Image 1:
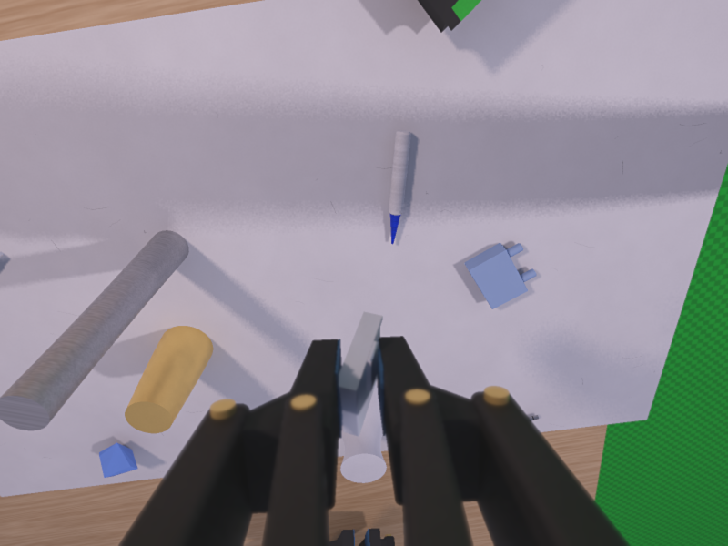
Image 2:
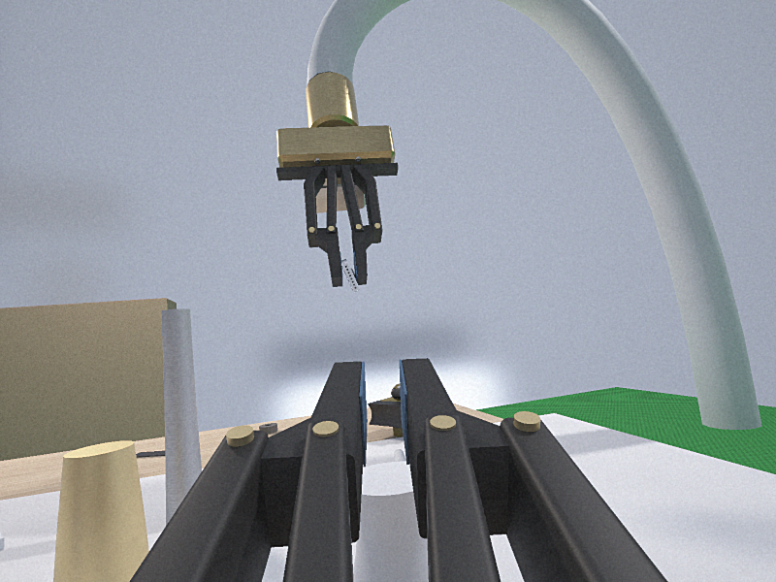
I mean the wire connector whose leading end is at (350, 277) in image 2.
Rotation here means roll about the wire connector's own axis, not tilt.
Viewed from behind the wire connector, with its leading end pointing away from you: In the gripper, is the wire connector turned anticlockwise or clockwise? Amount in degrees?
19° clockwise
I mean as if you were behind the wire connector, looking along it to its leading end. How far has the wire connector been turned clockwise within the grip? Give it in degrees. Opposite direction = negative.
19
